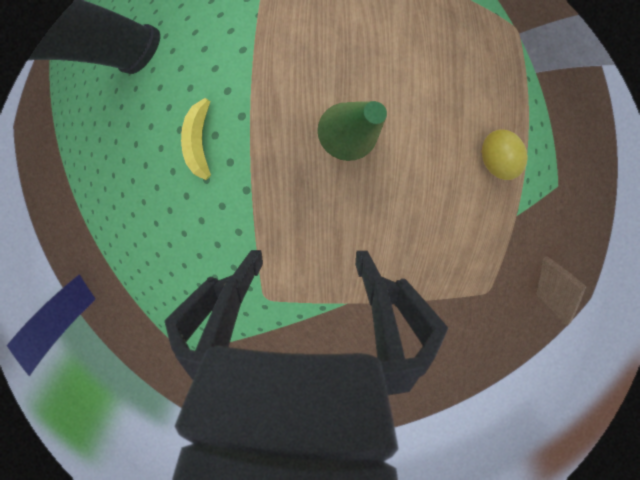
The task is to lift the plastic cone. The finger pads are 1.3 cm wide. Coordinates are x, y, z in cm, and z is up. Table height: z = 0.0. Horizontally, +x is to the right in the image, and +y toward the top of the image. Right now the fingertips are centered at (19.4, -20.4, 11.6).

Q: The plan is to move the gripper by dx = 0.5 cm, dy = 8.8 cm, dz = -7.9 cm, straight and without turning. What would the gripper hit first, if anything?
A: The plastic cone
